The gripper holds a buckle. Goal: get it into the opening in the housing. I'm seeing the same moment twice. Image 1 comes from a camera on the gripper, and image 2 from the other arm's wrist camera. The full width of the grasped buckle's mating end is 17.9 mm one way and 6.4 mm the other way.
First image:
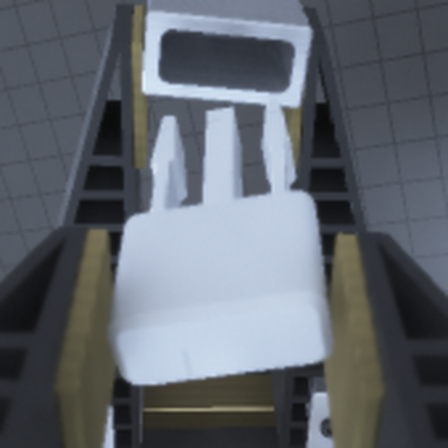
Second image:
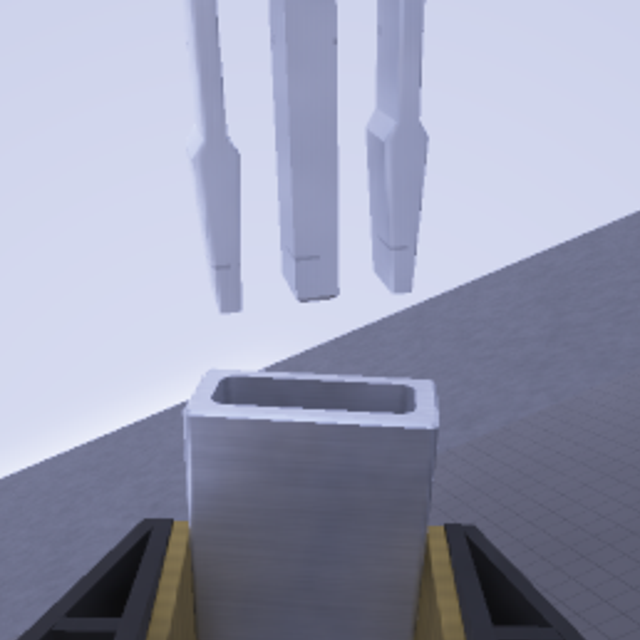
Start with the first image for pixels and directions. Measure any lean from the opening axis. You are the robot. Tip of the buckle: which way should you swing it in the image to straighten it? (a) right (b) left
b
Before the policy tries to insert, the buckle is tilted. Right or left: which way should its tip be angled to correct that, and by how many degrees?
Left, 4 degrees
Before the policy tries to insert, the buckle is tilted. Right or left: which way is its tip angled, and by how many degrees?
Right, 4 degrees
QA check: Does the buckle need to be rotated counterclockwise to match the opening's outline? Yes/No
No
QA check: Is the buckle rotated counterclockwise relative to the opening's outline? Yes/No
Yes
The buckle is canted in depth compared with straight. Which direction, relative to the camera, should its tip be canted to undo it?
Away from the camera
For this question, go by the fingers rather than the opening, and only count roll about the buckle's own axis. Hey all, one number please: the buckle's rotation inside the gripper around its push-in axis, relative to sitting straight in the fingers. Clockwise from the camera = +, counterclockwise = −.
-11°
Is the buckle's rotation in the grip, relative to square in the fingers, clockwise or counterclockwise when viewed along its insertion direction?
Counterclockwise
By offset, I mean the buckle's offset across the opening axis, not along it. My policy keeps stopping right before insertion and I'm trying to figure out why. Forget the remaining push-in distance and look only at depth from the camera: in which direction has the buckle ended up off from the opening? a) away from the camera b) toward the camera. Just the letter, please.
a
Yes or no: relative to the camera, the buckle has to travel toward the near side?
Yes
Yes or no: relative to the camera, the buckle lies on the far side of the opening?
Yes
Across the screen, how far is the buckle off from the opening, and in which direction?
1.6 mm to the left
